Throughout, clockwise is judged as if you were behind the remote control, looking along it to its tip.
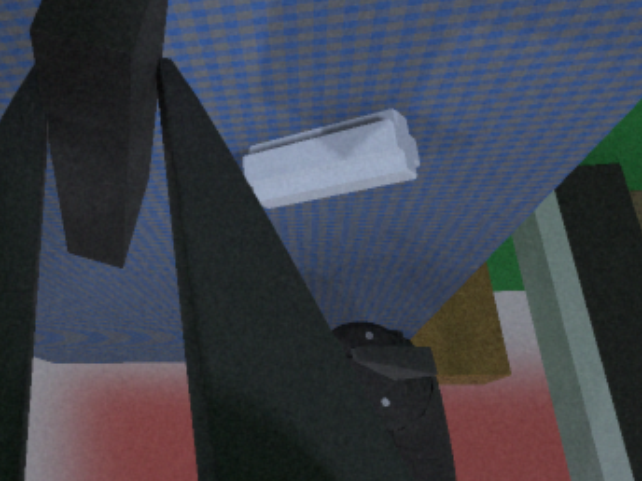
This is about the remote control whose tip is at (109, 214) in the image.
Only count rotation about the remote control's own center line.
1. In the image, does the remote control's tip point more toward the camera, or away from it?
Away
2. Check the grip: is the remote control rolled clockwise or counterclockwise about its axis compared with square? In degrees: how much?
16° clockwise
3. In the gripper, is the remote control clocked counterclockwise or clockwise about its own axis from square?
Clockwise
